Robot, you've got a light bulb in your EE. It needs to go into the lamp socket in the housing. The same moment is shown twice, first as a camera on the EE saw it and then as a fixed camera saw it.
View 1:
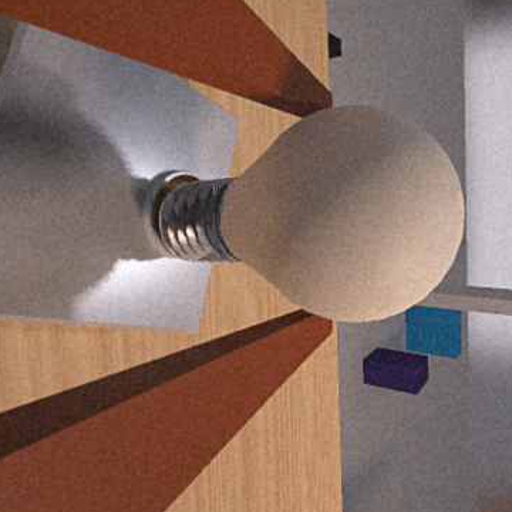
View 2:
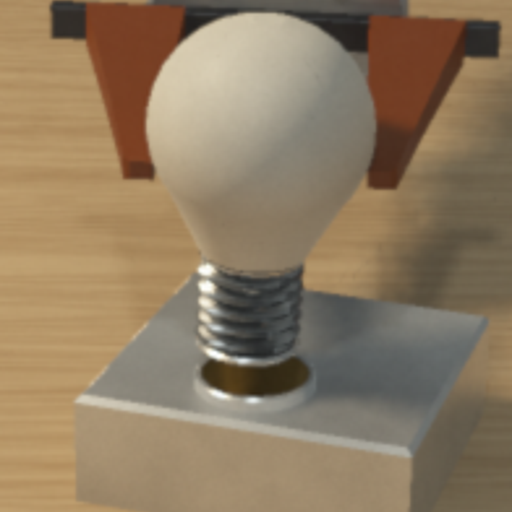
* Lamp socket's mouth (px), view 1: [187, 214]
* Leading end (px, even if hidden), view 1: [189, 222]
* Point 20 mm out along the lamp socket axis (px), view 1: [232, 214]
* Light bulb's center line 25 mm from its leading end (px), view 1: [250, 218]
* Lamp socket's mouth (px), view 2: [255, 372]
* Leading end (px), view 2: [246, 344]
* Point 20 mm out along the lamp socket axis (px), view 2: [256, 298]
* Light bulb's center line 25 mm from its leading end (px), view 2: [253, 253]
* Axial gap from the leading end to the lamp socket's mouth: 5.4 mm
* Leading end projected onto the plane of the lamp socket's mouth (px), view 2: [246, 364]
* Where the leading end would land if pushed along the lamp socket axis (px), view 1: [177, 221]
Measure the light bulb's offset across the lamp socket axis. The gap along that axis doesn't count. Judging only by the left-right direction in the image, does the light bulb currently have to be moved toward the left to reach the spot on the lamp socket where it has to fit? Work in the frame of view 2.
No
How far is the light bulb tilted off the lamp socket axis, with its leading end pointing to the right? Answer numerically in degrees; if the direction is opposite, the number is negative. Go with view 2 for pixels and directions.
-3
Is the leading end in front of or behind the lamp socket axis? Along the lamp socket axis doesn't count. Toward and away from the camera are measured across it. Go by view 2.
Behind
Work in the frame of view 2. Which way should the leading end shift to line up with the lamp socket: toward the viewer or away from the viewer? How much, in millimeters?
4.3 mm toward
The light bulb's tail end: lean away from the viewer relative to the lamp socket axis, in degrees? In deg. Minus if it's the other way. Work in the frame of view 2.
-1
